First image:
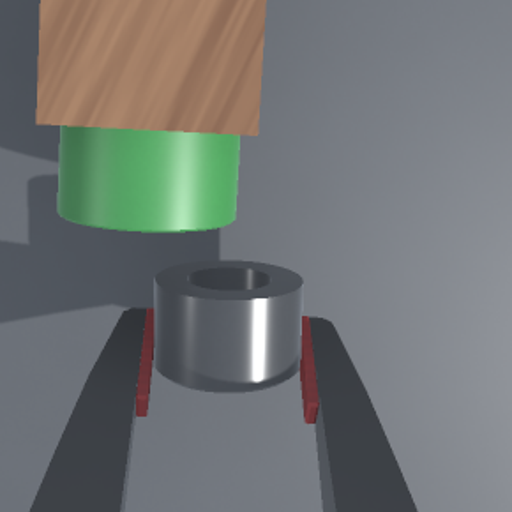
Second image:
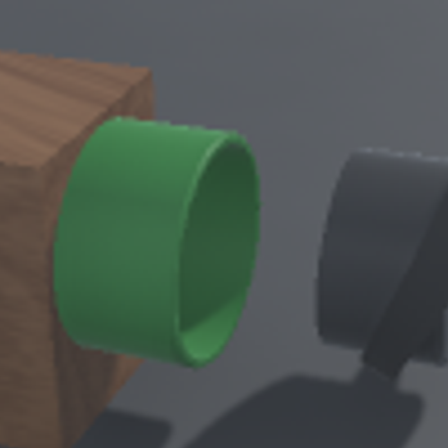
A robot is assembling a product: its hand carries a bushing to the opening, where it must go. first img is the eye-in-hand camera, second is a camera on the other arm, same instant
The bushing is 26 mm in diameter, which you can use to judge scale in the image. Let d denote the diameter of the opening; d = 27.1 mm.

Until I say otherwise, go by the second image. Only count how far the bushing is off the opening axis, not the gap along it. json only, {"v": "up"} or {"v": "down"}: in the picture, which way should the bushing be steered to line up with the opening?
{"v": "down"}
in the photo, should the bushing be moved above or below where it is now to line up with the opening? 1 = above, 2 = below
2
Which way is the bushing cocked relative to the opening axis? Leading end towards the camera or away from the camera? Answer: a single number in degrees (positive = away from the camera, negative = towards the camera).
-2
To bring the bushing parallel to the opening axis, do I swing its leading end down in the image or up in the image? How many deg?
0°
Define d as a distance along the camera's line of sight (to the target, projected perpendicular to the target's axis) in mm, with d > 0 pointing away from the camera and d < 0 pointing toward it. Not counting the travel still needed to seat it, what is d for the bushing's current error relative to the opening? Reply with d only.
15.0
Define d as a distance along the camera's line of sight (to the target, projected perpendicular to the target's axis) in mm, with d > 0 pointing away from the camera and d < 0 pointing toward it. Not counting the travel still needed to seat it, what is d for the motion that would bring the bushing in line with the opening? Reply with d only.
-15.0
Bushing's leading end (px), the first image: (229, 278)
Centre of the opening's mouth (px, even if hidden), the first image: (147, 215)
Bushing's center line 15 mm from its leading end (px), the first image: (227, 360)
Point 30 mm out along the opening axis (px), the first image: (139, 388)
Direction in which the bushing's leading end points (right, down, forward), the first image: [0.03, -0.99, -0.13]
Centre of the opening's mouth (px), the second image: (220, 252)
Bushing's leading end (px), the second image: (345, 247)
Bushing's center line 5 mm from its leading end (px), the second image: (383, 253)
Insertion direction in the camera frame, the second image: [-0.90, -0.17, 0.39]
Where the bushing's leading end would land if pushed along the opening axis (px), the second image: (261, 234)
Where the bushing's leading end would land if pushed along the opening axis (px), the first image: (233, 214)
